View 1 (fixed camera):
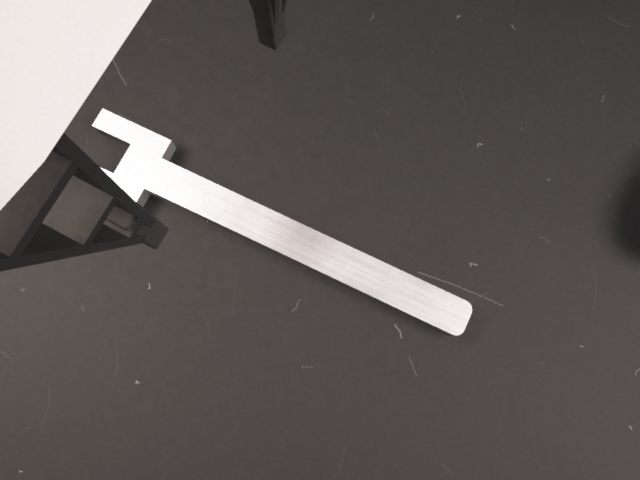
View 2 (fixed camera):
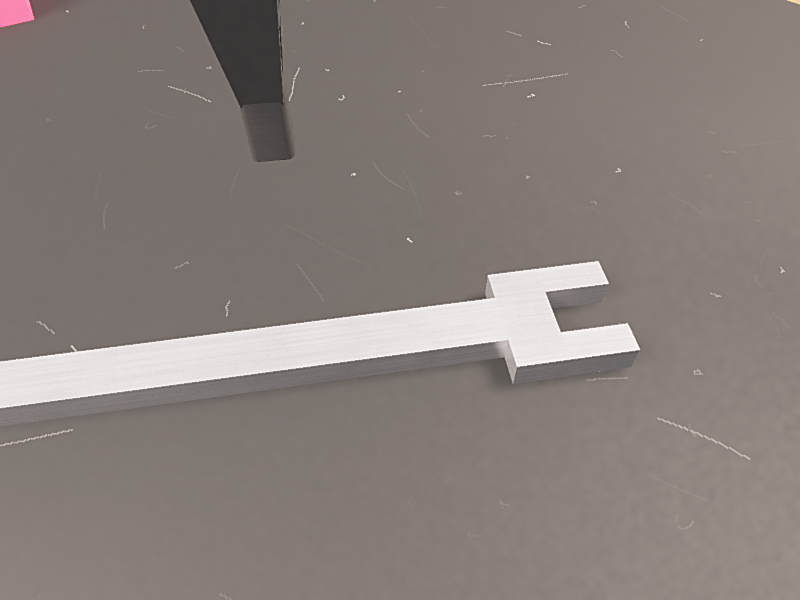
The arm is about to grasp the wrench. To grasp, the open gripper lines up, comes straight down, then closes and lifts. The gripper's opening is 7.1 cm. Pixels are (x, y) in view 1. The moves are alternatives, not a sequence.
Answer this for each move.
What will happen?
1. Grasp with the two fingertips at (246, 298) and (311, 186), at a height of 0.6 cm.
It's held firmly, and lifts cleanly.
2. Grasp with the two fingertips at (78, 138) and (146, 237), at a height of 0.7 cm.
It swings in the fingers, since they grip too far from its center of mass.
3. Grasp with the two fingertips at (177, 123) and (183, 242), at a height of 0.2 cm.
It slips out of the fingers as they lift.
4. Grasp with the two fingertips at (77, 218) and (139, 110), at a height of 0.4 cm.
It swings in the fingers, since they grip too far from its center of mass.
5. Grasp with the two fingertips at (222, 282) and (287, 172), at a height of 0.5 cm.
It's held firmly, and lifts cleanly.
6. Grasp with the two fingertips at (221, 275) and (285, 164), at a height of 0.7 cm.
It's held firmly, and lifts cleanly.
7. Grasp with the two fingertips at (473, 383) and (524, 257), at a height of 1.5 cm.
The fingers miss it, and close on air.
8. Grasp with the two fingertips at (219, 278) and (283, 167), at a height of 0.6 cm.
It's held firmly, and lifts cleanly.
